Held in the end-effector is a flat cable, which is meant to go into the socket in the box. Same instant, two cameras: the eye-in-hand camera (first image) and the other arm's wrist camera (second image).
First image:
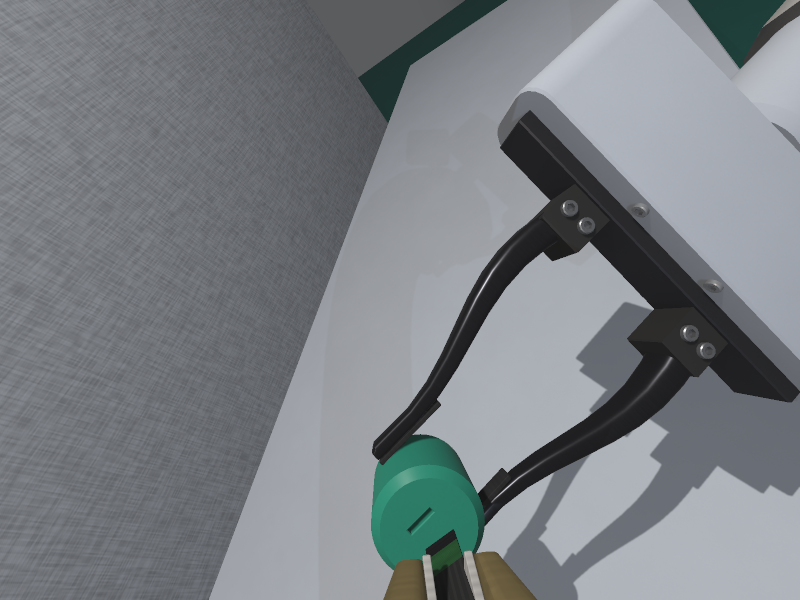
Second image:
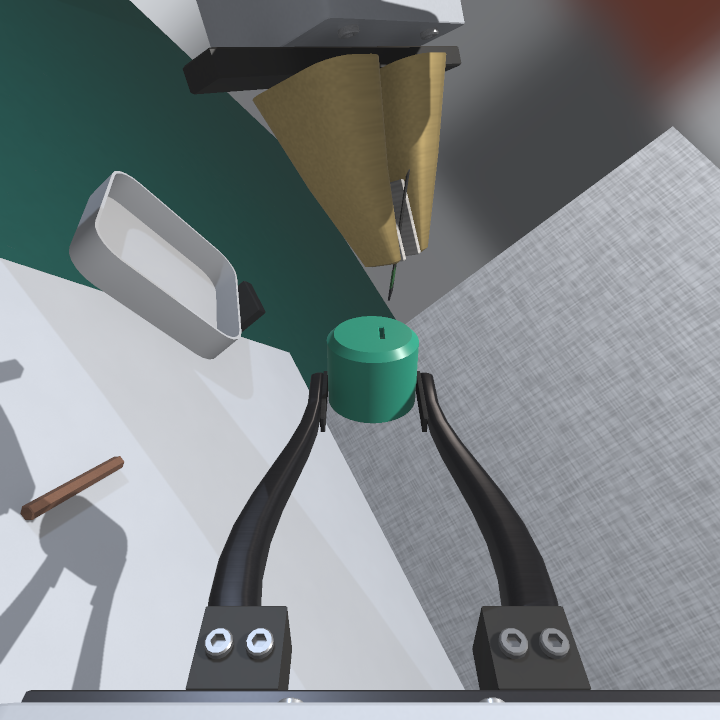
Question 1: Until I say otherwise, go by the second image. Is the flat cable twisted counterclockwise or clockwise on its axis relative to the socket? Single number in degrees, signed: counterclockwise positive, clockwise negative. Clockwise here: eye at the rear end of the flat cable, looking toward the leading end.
-11
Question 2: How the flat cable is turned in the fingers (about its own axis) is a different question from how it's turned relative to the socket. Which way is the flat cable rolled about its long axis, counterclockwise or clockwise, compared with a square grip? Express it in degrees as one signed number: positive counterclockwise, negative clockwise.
29
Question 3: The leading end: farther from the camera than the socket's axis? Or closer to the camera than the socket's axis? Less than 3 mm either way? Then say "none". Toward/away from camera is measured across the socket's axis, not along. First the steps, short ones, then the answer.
The second image: leading end at (390, 295), socket at (381, 332)
The first image: leading end at (440, 540), socket at (420, 521)
Let g be the gap along the axis, d the offset away from the second image's camera, and s the offset to the right in the second image
s ≈ 2.5 mm
In the second image it looks 11.8 mm out along the axis: 0.89 g + 0.46 d = 11.8
In the first image it looks 3.6 mm across the axis (right is positive): -0.86 d - 0.51 s = 3.6
Solving: g = 16.2 mm, d = -5.7 mm
Final answer: Closer
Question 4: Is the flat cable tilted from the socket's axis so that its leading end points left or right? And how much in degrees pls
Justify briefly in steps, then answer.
Leading end at (390, 295)
30 mm back along its center line: (403, 201)
If it were straight, that would be at (393, 199)
The difference has a component of 10.0 px right
At about 3.48 px/mm, that's 10.0 / 3.48 = 2.9 mm
Its rear end leans asin(2.9 / 30) = 6° that way, so its leading end points left
Final answer: 6 degrees left
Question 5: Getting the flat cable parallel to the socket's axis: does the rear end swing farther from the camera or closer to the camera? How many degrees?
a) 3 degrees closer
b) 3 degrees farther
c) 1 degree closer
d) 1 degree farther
b
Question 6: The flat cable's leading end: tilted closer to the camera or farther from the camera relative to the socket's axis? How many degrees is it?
3 degrees farther
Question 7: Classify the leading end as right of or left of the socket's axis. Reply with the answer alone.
Right
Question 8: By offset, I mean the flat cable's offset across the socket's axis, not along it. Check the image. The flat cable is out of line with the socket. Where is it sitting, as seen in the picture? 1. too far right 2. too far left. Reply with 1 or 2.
1
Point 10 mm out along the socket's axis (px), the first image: (424, 546)
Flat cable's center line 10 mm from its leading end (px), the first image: (447, 568)
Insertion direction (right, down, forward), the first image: [-0.04, 0.04, 1.00]
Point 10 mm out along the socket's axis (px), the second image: (382, 305)
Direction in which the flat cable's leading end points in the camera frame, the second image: [-0.09, 0.83, 0.55]
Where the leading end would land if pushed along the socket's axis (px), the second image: (388, 340)
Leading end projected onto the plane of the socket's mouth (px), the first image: (430, 500)
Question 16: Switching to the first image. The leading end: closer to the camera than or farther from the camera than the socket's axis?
Closer
